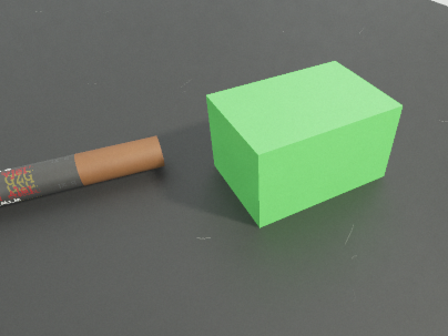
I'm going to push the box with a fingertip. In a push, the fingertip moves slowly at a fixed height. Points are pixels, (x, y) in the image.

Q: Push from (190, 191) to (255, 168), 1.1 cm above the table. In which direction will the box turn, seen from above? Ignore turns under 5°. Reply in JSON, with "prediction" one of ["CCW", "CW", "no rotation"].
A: {"prediction": "no rotation"}
